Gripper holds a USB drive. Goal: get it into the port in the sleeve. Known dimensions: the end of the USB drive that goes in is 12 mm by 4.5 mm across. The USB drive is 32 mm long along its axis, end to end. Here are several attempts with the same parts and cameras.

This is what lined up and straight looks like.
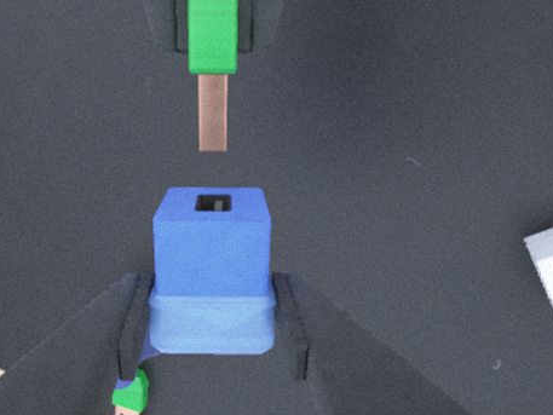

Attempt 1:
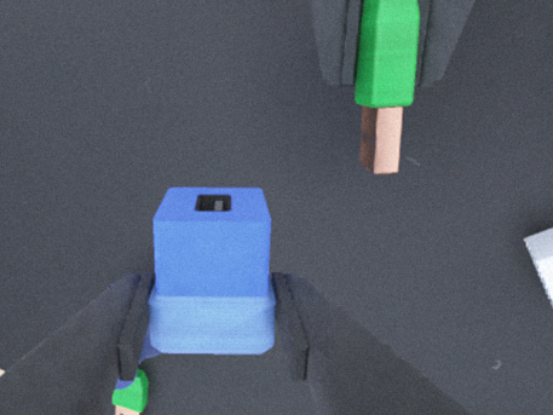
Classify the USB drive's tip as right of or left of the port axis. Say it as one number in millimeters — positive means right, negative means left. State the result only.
30.4
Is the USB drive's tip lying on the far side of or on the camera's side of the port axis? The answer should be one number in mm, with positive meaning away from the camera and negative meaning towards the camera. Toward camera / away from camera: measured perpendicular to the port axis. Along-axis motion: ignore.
16.2
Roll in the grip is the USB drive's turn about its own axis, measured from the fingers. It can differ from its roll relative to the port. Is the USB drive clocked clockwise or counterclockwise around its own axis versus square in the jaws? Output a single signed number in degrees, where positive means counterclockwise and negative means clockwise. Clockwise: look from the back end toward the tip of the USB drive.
18
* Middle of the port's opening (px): (213, 202)
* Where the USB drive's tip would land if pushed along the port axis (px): (375, 190)
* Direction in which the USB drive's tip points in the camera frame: [0.06, 0.92, 0.39]

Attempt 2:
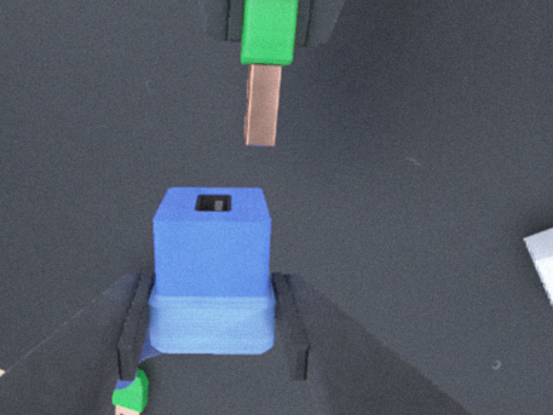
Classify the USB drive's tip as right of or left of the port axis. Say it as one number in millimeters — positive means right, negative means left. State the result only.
7.6
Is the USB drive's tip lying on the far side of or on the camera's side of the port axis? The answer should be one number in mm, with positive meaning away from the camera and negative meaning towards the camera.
-3.1
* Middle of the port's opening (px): (213, 202)
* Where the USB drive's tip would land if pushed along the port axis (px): (256, 206)
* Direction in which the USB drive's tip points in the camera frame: [-0.05, 0.92, 0.39]

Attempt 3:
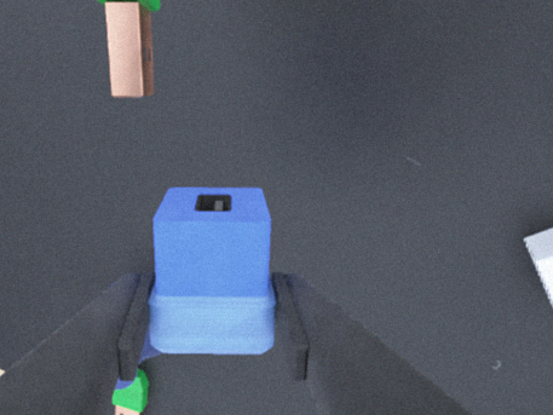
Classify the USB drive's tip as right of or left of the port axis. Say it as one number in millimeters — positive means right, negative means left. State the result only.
-12.6
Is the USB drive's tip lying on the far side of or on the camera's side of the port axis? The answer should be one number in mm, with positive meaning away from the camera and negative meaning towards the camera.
-8.5
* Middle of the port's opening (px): (213, 202)
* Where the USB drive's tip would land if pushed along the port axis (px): (141, 215)
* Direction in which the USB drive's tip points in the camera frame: [0.00, 0.92, 0.39]

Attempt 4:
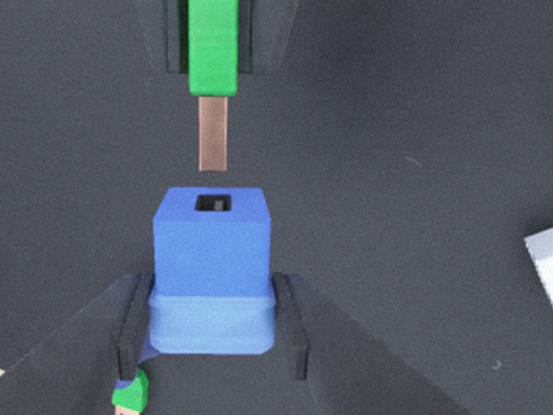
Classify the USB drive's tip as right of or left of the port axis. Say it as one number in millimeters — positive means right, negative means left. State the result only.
0.0
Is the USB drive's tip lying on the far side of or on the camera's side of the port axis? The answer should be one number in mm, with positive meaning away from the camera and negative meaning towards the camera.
-0.1
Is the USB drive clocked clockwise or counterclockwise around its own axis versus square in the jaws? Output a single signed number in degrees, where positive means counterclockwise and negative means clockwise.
23
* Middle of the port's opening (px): (213, 202)
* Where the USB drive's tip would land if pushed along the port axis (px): (213, 202)
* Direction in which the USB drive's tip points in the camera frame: [0.00, 0.92, 0.39]

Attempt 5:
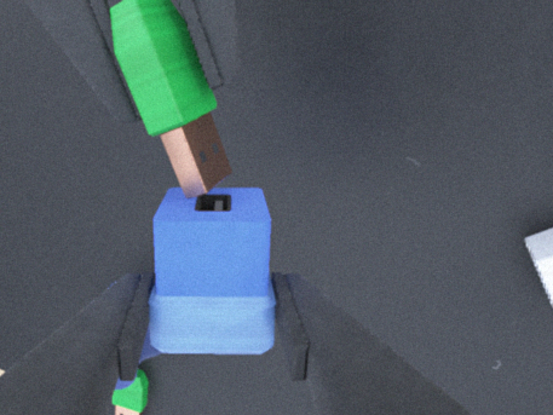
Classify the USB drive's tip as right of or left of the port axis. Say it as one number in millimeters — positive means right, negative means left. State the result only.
-0.6
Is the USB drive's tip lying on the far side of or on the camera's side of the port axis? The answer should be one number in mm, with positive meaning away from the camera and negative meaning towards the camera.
1.7
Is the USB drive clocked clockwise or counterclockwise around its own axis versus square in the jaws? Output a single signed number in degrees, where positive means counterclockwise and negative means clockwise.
-28
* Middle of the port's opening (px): (213, 202)
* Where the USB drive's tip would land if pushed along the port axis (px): (210, 200)
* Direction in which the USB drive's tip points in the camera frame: [0.36, 0.86, 0.36]

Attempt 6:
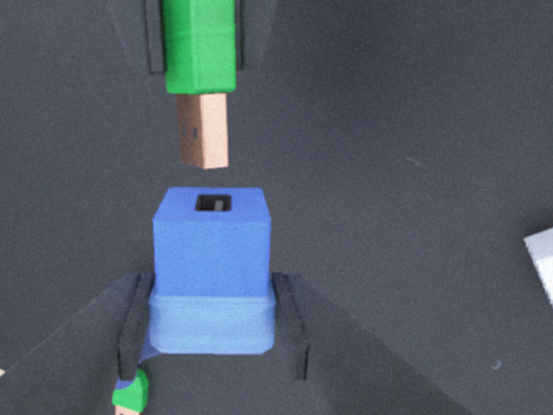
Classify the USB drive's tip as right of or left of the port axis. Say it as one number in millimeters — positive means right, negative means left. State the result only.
-1.9
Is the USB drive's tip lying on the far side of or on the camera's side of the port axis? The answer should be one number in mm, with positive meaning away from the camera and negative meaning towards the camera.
0.4
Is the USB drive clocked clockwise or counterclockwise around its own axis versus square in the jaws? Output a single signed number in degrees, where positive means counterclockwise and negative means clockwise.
25
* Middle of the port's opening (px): (213, 202)
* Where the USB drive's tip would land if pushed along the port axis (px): (203, 202)
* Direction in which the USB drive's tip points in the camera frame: [0.04, 0.92, 0.38]

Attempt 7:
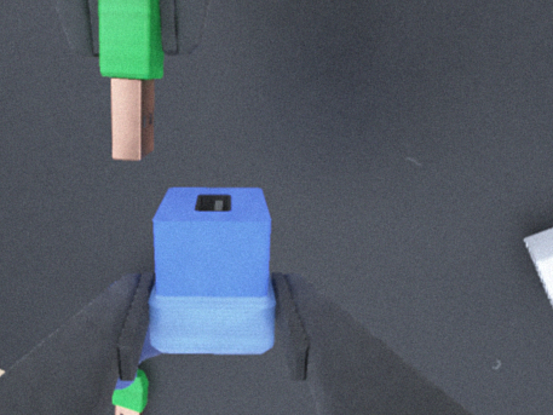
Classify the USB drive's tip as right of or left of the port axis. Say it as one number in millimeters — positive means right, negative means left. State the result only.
-13.6
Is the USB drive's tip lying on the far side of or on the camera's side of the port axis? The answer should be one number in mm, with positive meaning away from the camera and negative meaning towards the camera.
-3.7
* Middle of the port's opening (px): (213, 202)
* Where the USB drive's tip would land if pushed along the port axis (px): (137, 208)
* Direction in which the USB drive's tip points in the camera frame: [-0.06, 0.92, 0.39]
